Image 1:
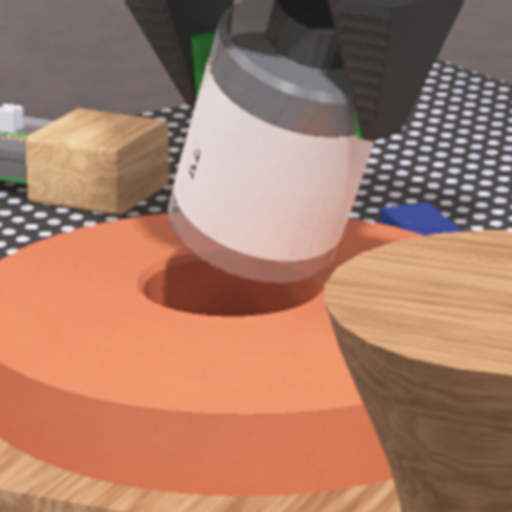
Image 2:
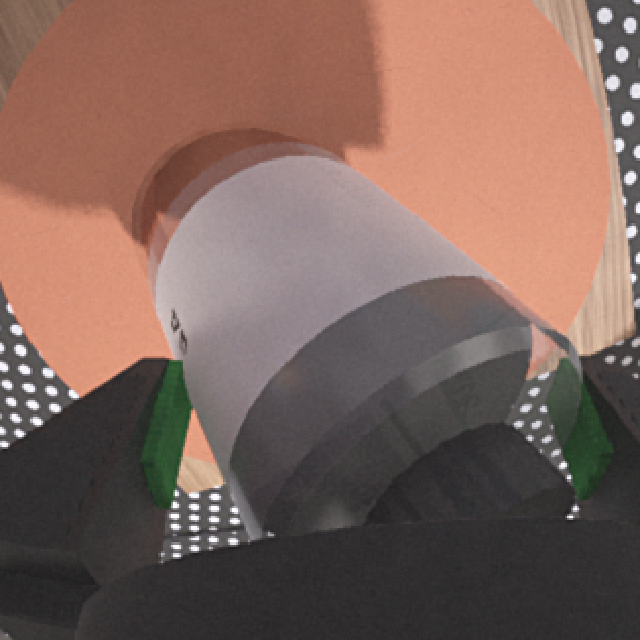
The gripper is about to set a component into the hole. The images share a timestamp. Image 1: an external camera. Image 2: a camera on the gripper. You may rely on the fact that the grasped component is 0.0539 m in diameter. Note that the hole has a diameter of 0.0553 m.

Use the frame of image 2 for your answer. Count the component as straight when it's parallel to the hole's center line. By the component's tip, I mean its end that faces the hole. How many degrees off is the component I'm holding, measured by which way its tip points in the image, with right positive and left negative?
-21°
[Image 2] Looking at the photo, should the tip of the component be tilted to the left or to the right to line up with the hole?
To the right.
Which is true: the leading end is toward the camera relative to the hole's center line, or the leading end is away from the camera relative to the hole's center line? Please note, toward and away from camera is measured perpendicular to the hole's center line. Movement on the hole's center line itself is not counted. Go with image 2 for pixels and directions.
Toward
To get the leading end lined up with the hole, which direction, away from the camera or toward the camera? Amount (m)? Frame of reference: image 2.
Away, 0.0046 m
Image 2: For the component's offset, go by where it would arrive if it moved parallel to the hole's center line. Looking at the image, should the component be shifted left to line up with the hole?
Yes
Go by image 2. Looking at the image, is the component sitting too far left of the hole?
No
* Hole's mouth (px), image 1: [230, 282]
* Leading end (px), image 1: [251, 232]
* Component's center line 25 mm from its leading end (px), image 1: [271, 167]
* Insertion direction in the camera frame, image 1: [-0.03, 0.89, 0.46]
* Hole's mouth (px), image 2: [247, 236]
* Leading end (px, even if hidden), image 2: [266, 256]
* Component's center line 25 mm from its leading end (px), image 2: [314, 319]
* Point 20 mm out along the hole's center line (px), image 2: [243, 279]
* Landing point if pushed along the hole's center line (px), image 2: [267, 221]
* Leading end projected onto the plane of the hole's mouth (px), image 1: [251, 283]
